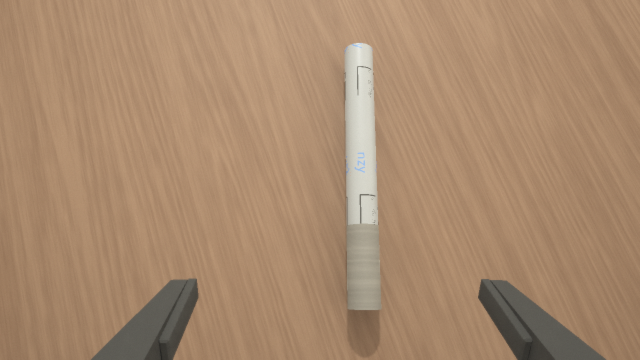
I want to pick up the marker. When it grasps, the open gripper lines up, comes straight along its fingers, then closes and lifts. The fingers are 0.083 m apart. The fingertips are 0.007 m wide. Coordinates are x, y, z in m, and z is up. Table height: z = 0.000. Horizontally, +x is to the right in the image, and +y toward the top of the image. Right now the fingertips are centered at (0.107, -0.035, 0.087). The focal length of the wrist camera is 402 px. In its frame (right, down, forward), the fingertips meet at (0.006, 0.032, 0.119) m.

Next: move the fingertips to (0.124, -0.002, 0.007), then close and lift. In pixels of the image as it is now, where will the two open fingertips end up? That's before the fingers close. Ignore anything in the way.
(277, 218) and (440, 219)

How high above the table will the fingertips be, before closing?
0.007 m

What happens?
It's held firmly, and lifts cleanly.

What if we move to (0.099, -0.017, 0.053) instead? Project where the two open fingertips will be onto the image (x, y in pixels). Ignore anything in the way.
(206, 238) and (419, 239)

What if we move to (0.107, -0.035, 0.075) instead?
(207, 287) and (463, 287)
